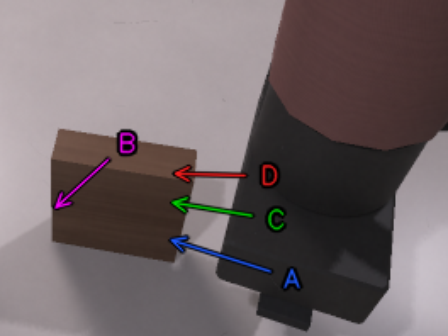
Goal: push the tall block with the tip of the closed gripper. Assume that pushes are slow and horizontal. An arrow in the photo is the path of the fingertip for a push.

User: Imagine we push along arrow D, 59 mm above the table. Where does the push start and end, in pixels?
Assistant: From (245, 175) to (175, 173)

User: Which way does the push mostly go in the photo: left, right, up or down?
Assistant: left

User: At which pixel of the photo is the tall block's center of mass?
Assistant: (119, 199)

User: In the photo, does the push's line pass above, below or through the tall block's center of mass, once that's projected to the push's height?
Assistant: Through it

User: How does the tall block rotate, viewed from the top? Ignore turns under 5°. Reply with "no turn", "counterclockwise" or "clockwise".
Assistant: no turn
